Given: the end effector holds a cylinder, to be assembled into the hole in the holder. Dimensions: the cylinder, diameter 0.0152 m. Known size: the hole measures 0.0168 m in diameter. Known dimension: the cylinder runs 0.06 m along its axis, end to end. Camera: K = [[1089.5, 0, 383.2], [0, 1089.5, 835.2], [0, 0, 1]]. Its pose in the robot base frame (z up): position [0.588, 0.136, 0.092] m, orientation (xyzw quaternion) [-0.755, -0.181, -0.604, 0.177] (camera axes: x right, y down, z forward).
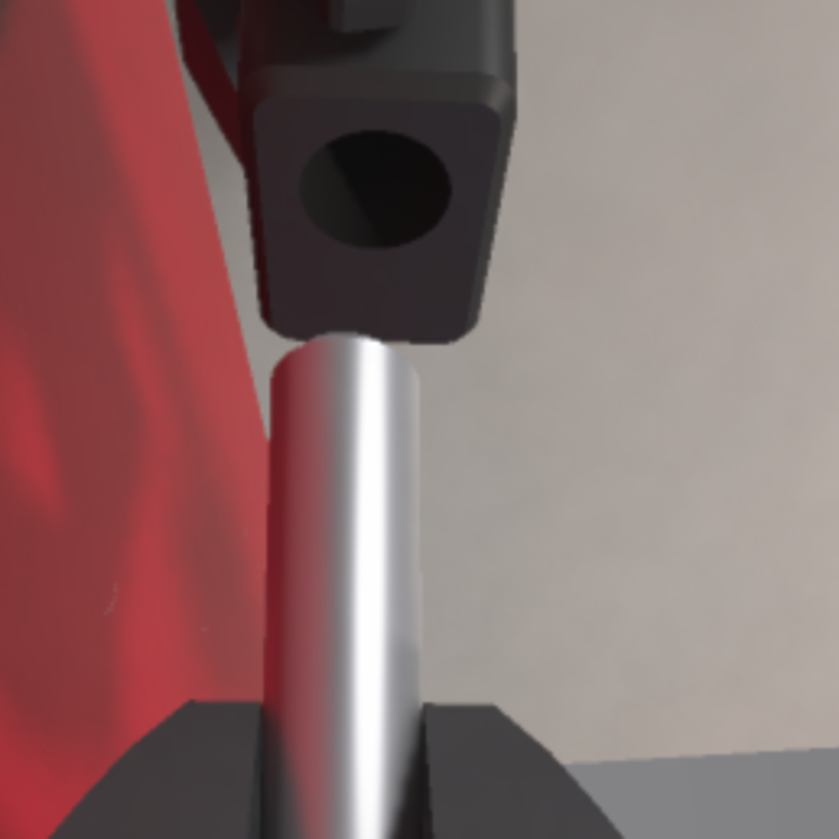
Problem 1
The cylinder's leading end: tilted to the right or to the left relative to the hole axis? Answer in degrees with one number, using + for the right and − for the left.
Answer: 0
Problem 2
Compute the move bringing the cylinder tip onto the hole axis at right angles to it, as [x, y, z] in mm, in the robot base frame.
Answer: [3.8, 1.2, 2.2]
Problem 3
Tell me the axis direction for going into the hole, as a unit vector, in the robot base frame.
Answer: [-0.30, 0.95, 0.01]
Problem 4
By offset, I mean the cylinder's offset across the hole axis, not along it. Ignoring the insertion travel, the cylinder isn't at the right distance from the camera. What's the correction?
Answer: Move it farther from the camera.
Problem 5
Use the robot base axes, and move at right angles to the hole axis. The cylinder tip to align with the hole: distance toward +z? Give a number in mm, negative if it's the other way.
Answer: 2.2
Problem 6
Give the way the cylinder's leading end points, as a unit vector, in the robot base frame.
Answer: [-0.30, 0.95, 0.01]
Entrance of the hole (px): (375, 193)
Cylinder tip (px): (345, 368)
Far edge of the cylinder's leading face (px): (345, 400)
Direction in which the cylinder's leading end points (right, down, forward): [0.00, -0.98, 0.20]
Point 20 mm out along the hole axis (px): (374, 355)
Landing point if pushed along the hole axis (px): (346, 168)
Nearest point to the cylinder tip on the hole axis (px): (374, 388)
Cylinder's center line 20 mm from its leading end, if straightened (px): (343, 549)
